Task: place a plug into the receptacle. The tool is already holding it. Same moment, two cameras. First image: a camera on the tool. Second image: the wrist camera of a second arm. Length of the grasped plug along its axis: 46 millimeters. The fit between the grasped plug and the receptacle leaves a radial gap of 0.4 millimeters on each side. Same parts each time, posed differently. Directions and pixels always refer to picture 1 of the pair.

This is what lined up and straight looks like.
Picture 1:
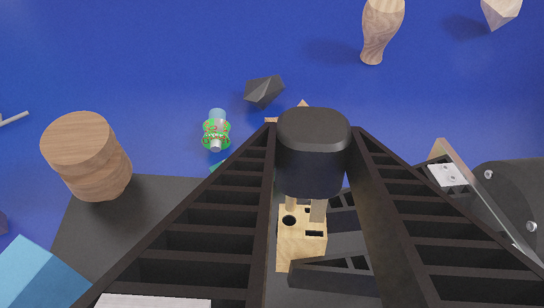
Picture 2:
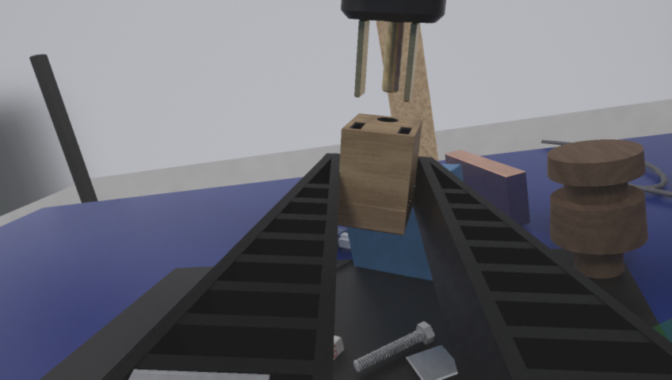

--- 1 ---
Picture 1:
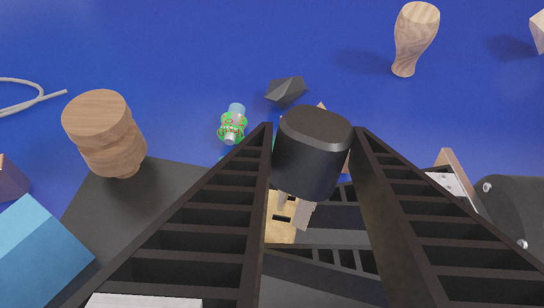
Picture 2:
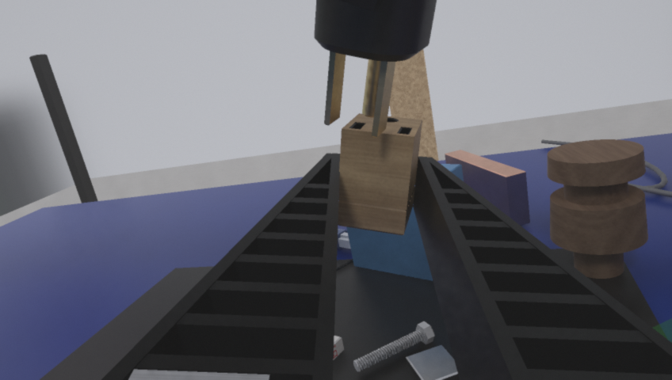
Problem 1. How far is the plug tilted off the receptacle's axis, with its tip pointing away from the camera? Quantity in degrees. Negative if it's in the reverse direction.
-3

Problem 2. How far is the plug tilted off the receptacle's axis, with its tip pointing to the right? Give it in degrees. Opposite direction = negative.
-8
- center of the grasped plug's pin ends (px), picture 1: (291, 213)
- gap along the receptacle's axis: 2 mm

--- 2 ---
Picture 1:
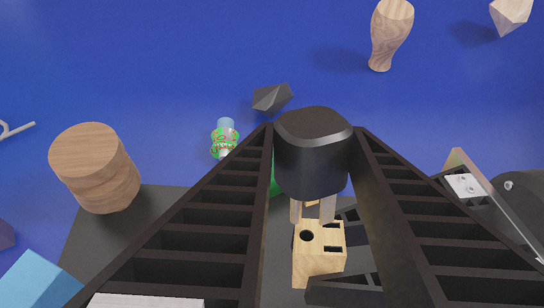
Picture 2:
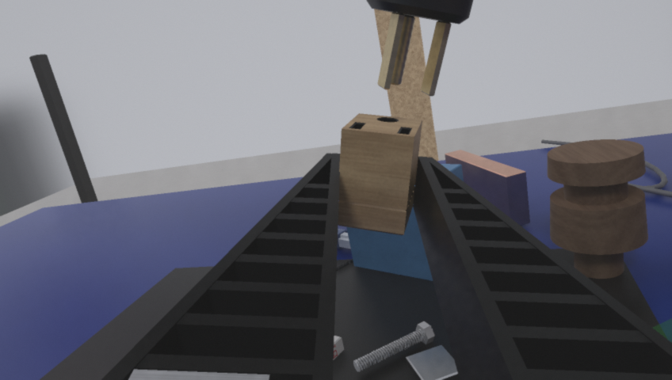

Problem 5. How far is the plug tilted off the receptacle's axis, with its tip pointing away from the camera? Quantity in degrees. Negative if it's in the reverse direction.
-6

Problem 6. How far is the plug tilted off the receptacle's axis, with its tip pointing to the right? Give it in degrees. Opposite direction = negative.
3
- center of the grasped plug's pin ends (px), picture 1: (308, 217)
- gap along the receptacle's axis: 9 mm

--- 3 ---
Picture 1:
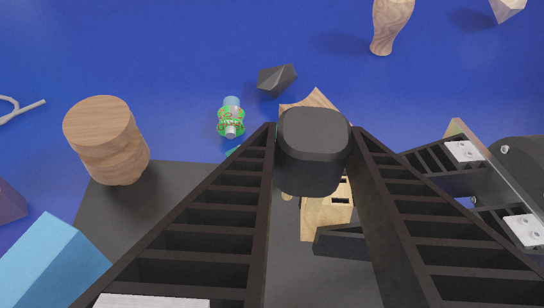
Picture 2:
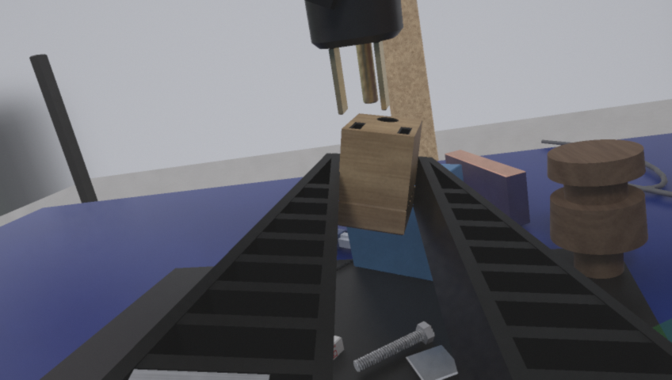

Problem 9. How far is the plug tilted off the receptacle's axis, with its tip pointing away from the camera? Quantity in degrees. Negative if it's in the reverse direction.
11

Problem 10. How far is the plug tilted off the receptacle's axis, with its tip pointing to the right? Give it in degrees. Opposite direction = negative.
-4
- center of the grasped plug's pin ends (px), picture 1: (300, 197)
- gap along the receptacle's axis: 2 mm

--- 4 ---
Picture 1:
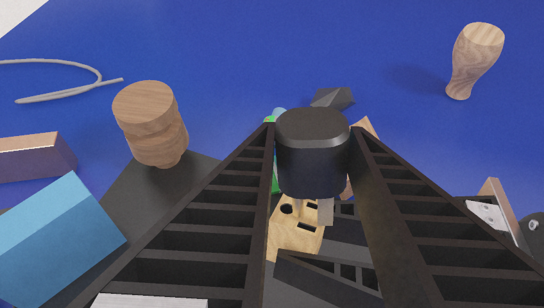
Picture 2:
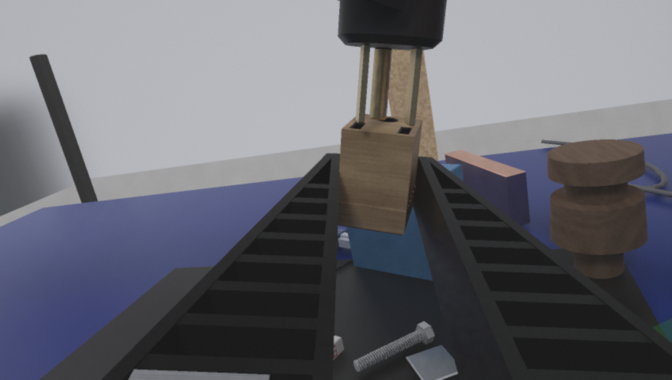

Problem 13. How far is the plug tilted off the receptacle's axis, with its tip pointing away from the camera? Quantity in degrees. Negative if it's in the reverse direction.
0

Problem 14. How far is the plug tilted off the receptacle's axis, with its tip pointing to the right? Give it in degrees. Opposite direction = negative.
7
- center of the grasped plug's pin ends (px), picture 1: (312, 213)
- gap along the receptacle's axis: 2 mm
